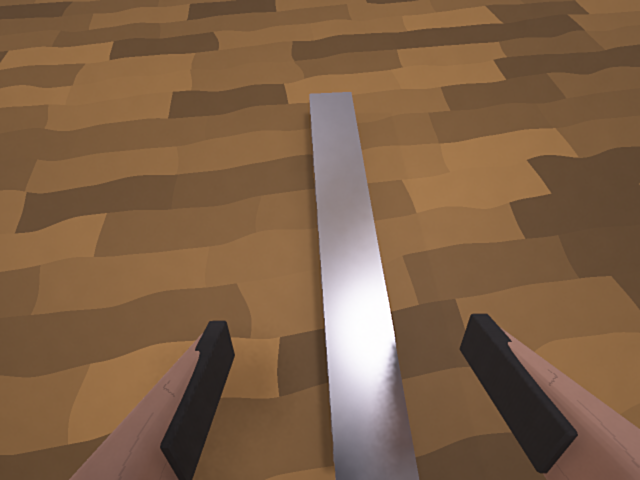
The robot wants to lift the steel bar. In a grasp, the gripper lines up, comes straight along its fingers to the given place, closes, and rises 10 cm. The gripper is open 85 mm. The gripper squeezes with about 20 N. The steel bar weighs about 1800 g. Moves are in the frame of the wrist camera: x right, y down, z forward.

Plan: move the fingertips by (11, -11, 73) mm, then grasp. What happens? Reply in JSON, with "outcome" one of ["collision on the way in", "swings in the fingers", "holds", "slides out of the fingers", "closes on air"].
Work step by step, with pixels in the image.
Open fingertips: (287, 278) and (415, 274)
Their height above the table: 13 mm
Way in: clear.
The fingers overlap it by 23 mm from their tips.
Width at the pads: 39 mm
Once gripped, the pads press on it head-on.
Weight: about 1800 g
Center of mass: (344, 230)
That's more twist than the pads can resist.
Answer: {"outcome": "swings in the fingers"}
